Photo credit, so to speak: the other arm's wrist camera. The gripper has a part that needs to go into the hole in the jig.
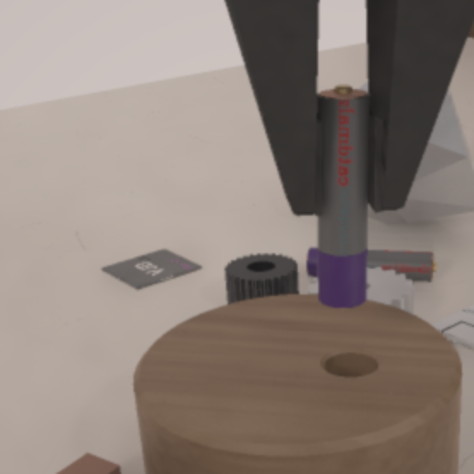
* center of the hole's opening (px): [350, 362]
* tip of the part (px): [342, 299]
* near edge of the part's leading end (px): [342, 309]
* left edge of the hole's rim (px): [323, 362]
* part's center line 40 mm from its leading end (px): [343, 113]
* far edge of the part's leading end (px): [342, 290]
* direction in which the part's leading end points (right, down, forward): [0.02, 0.91, 0.42]
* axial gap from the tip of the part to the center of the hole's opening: 15 mm
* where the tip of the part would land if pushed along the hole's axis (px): [343, 360]
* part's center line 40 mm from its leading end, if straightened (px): [338, 114]
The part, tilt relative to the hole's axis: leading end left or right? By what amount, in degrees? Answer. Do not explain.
left, 1°
